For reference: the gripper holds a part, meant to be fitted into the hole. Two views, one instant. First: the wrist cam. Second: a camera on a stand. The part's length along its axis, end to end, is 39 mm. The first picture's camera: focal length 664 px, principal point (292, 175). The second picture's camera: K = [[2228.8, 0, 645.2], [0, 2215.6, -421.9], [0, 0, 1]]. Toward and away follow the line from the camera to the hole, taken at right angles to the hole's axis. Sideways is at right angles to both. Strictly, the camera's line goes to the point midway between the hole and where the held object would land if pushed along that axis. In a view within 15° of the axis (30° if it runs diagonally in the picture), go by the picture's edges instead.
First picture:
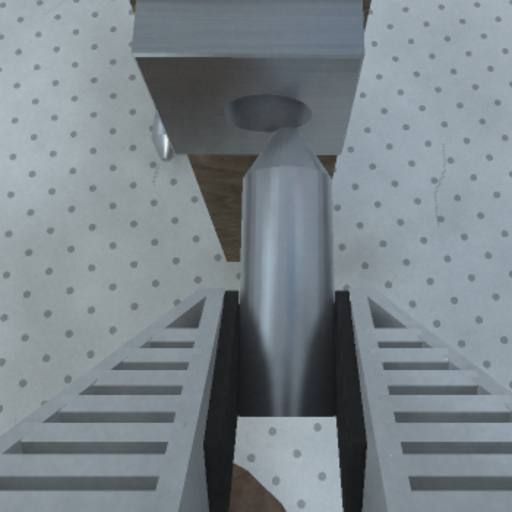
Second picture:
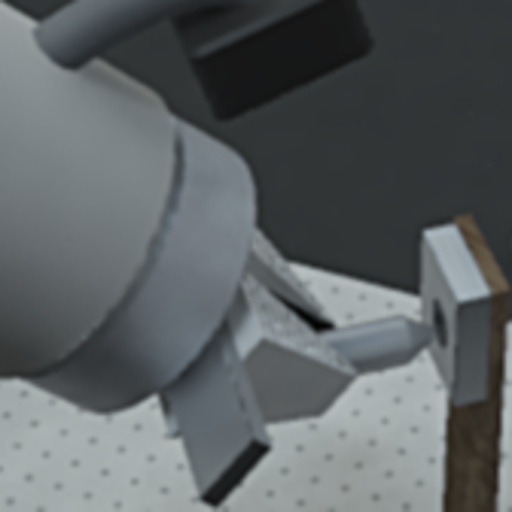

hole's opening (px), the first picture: (267, 114)
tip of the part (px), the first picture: (287, 132)
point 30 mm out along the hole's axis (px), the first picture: (264, 318)
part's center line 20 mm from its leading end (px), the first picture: (287, 266)
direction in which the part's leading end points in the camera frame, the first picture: [0.00, -0.94, 0.33]
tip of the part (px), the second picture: (432, 333)
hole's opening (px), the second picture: (439, 324)
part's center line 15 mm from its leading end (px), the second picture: (377, 345)
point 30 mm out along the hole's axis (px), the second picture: (328, 349)
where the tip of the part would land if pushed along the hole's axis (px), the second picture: (443, 330)
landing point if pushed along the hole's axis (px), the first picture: (287, 113)

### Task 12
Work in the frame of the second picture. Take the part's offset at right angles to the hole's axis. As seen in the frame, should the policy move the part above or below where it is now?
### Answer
Above

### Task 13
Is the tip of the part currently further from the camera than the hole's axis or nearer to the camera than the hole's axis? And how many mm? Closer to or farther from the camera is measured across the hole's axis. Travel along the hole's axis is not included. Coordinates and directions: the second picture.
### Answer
2 mm nearer

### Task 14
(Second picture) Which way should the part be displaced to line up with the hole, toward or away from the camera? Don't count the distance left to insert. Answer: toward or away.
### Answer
away
